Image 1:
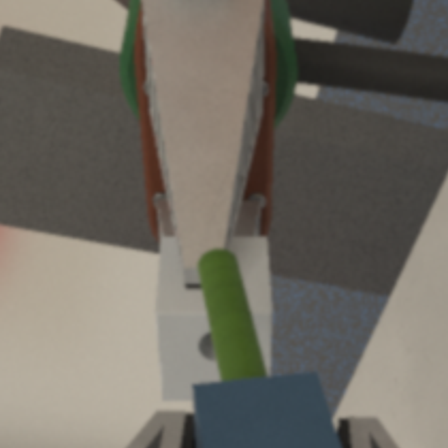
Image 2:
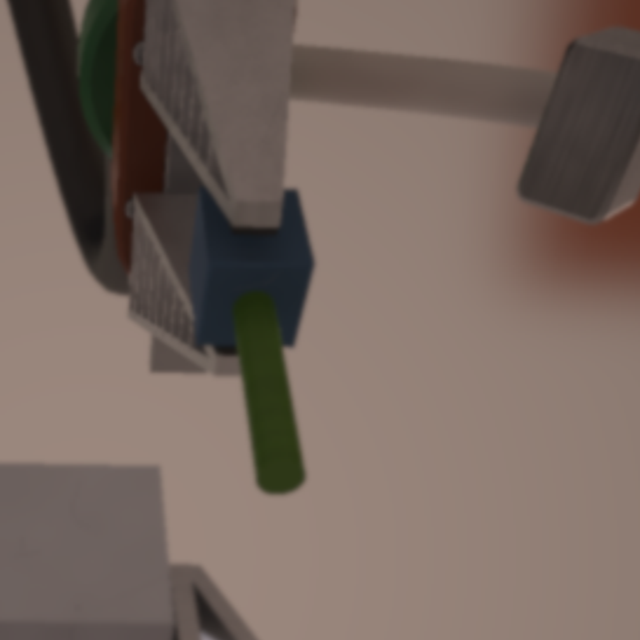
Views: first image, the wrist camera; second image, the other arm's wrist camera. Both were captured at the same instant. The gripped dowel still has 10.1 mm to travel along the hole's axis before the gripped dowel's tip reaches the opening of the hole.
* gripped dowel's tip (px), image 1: (217, 265)
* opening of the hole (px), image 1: (219, 346)
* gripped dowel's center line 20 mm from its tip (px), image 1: (235, 338)
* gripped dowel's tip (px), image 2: (281, 478)
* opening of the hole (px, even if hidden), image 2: (91, 524)
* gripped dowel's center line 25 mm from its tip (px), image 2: (262, 361)
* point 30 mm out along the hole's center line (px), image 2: (89, 394)
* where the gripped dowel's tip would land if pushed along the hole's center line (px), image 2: (292, 526)
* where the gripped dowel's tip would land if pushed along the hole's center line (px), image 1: (217, 232)

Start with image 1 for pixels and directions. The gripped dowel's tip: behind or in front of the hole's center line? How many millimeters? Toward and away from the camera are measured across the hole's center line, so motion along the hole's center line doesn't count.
27.1 mm in front

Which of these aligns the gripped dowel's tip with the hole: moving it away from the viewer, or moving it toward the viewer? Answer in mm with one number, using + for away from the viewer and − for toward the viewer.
27.1

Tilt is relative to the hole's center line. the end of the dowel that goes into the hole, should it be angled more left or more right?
right

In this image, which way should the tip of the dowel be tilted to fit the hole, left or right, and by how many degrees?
Right, 8 degrees
